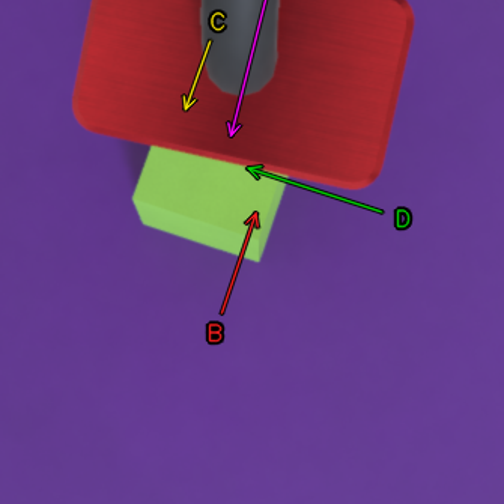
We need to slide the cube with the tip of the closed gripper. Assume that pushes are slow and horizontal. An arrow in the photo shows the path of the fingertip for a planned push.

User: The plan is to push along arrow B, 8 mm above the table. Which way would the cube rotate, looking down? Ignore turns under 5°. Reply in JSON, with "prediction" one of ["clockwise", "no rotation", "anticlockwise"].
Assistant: {"prediction": "anticlockwise"}
